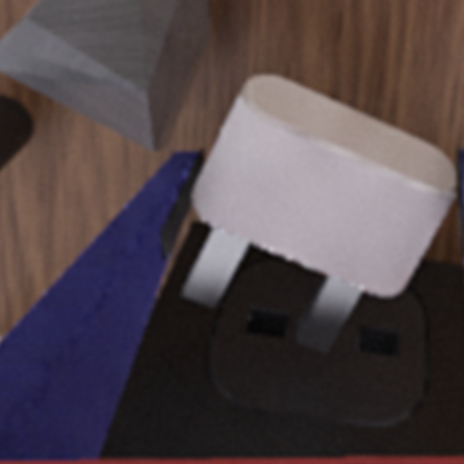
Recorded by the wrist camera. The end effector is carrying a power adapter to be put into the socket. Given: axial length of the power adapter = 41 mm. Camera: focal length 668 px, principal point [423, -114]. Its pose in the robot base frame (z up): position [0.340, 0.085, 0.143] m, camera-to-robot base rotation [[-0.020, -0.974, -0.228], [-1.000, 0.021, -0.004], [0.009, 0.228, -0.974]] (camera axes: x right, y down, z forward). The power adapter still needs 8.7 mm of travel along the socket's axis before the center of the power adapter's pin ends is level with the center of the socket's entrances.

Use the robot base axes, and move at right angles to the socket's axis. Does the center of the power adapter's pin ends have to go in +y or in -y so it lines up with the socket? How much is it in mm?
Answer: -y, 12.6 mm

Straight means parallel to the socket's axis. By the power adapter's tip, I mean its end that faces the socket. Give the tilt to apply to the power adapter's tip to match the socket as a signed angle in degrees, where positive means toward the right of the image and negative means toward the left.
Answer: +15°

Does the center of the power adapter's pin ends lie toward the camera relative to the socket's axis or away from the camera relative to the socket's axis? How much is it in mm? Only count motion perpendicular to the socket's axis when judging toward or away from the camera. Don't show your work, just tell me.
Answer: toward, 7.3 mm

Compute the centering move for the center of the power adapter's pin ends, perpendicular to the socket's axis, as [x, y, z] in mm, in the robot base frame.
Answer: [-2.9, -12.6, -7.5]

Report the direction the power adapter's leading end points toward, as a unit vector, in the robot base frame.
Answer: [-0.88, 0.47, 0.06]

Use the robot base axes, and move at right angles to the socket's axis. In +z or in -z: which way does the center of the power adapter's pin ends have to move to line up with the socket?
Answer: -z

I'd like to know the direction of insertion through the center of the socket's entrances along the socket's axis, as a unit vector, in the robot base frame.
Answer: [-0.98, 0.22, 0.00]

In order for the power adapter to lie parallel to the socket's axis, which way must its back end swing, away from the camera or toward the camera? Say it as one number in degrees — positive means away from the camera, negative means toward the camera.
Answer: -3

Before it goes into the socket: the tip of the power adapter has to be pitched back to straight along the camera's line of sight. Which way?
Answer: Away from the lens

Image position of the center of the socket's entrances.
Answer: [323, 331]

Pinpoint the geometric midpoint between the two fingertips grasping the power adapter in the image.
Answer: [330, 159]

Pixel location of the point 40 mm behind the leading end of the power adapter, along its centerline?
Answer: [352, 135]

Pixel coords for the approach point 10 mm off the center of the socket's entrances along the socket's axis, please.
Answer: [332, 289]

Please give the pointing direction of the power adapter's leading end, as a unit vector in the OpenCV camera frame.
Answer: [-0.45, 0.88, 0.14]

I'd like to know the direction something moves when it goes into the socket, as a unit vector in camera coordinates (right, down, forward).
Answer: [-0.20, 0.95, 0.22]
